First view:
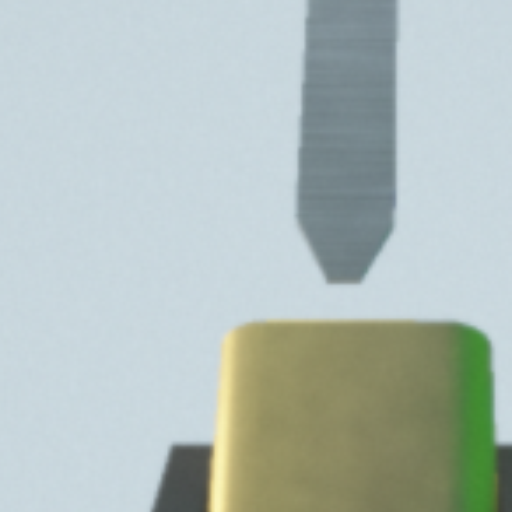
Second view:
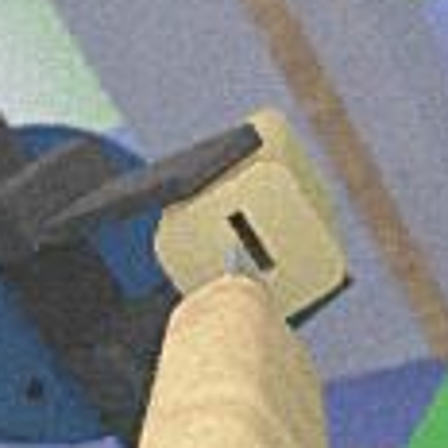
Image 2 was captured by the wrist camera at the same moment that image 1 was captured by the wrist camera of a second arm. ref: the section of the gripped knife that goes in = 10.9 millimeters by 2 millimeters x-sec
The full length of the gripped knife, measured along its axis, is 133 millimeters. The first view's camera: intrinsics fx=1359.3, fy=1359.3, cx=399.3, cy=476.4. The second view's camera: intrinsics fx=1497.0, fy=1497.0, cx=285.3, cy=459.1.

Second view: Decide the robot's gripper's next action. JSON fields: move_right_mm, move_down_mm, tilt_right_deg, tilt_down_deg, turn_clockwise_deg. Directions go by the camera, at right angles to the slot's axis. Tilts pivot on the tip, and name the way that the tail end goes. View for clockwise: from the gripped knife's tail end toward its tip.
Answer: {"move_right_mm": 0.0, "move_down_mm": 0.0, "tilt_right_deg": 0, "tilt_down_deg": 0, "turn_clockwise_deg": 0}
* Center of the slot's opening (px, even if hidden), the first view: (340, 406)
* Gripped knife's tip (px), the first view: (343, 280)
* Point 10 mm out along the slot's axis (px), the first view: (342, 324)
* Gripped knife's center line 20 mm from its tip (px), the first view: (348, 137)
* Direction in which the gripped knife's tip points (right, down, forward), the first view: [-0.01, 0.88, -0.47]
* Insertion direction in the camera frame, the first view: [0.00, 0.88, -0.47]
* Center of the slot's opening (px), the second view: (251, 241)
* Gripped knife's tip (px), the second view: (250, 261)
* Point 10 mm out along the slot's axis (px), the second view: (250, 254)
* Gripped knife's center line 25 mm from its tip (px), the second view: (248, 298)
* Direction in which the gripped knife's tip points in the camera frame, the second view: [-0.01, -0.35, 0.94]
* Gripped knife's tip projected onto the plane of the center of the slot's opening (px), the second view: (251, 241)
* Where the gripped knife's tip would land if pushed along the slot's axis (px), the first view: (340, 406)
